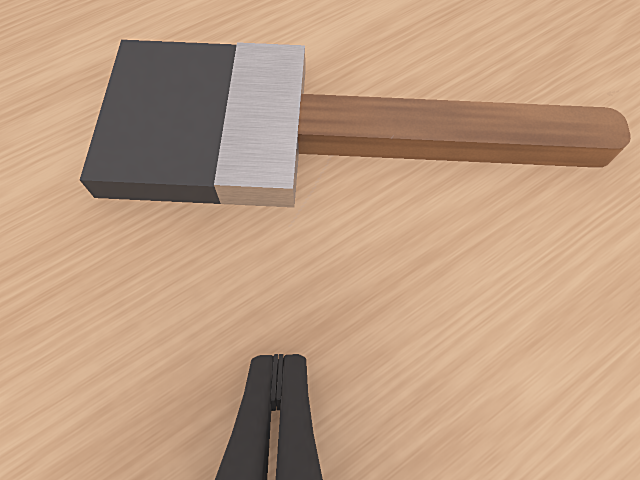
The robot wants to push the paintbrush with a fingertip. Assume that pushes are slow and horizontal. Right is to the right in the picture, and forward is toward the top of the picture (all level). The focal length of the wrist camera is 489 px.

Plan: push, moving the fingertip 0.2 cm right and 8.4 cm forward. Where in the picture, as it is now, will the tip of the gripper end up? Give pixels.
(291, 127)

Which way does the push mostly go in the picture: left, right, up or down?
up

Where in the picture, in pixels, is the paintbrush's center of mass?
(293, 123)

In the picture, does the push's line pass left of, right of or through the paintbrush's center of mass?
Through it

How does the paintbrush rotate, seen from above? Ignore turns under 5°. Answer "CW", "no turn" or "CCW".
no turn

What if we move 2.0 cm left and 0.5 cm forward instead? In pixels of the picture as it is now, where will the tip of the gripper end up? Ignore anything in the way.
(213, 343)

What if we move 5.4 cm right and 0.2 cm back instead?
(461, 364)
